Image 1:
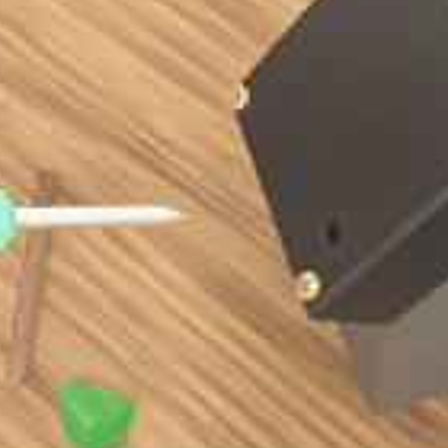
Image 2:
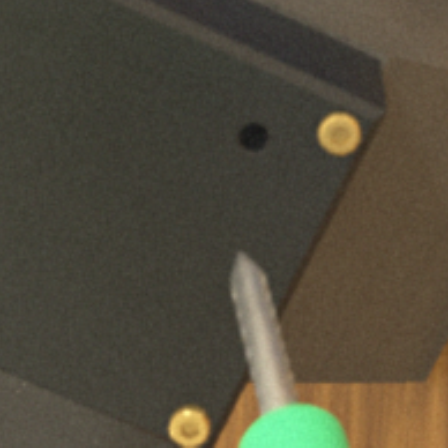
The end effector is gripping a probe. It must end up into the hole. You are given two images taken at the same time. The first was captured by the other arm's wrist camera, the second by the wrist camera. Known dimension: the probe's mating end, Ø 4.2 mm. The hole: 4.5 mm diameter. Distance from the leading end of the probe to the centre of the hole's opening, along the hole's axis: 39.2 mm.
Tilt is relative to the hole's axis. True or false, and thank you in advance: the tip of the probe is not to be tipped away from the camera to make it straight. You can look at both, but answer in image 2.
False
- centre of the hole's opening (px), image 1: x=331, y=233
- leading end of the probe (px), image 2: x=240, y=253
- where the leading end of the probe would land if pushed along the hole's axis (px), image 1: x=331, y=233
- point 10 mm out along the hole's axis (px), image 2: x=251, y=164
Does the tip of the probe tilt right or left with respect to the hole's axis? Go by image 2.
left
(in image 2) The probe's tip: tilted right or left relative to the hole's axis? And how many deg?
left, 11 degrees
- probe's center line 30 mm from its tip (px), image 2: x=278, y=401
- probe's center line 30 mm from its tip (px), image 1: x=43, y=218
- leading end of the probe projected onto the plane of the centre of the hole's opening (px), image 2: x=254, y=138
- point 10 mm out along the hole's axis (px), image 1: x=297, y=228
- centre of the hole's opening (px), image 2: x=254, y=138
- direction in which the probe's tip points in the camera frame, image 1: [0.87, -0.04, 0.49]
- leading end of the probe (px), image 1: x=187, y=215
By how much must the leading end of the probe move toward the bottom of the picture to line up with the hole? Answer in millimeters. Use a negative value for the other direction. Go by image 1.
-0.1
